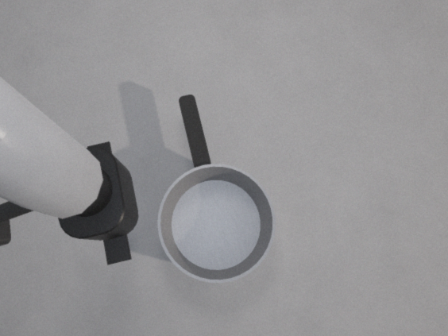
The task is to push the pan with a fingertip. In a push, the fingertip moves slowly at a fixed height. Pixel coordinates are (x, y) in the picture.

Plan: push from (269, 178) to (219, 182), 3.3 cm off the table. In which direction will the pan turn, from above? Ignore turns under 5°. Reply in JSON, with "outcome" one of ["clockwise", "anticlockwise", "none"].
{"outcome": "anticlockwise"}
